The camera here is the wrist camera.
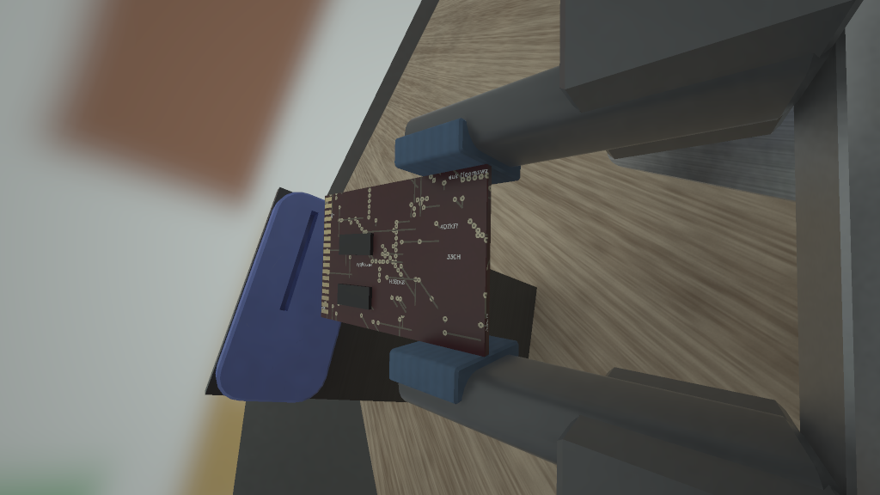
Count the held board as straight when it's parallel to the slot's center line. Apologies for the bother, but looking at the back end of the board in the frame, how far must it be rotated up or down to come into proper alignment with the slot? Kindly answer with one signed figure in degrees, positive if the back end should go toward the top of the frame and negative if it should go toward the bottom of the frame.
+3°
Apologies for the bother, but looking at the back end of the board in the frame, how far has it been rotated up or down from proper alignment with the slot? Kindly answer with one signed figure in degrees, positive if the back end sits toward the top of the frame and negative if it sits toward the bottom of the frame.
-3°
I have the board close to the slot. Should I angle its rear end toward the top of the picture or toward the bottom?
Top
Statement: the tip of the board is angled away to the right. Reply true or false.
false
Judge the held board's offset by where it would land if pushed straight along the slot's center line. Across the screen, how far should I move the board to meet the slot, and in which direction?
1.4 mm to the left
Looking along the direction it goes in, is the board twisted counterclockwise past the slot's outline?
Yes.
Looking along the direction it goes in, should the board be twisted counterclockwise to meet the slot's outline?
No.
